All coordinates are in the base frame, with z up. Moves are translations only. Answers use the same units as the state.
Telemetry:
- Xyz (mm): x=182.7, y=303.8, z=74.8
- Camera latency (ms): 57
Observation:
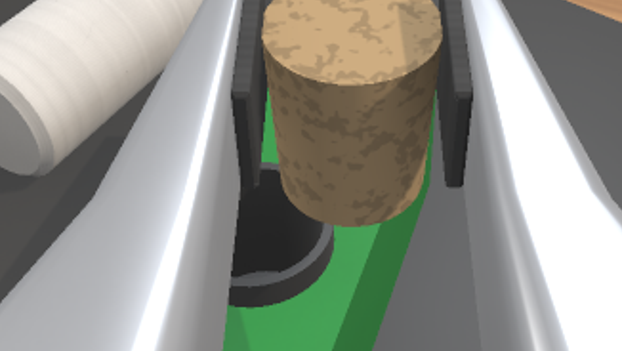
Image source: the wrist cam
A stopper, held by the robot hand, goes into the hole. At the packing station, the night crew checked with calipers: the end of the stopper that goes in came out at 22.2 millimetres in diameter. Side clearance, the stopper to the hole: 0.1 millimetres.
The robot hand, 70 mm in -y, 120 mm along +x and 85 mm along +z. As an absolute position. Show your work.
Now at x=182.7, y=303.8, z=74.8
Move by x=120.0, y=-70.0, z=85.0
x: 182.7 + 120.0 = 302.7
y: 303.8 - 70.0 = 233.8
z: 74.8 + 85.0 = 159.8
=> x=302.7, y=233.8, z=159.8

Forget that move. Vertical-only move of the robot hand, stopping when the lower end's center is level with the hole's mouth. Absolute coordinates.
x=182.7, y=303.8, z=60.3
